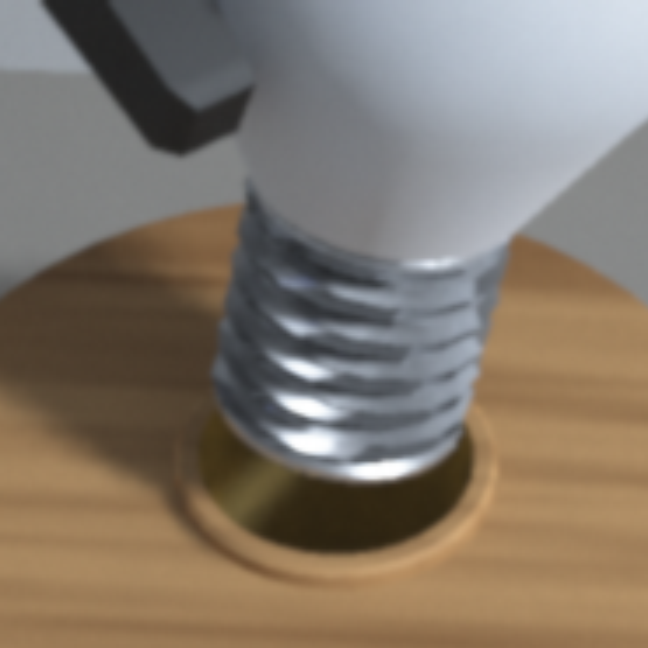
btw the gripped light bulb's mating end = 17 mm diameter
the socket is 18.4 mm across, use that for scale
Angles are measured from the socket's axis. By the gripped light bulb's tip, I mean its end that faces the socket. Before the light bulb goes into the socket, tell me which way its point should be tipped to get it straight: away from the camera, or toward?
Away
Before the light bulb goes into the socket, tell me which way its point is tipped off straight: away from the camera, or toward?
Toward
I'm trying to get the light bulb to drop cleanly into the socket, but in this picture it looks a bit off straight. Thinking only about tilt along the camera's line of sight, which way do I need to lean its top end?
Toward the camera
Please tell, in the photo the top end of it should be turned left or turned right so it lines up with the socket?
left
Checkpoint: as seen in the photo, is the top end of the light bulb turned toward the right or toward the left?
right
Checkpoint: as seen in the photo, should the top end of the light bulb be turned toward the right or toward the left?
left
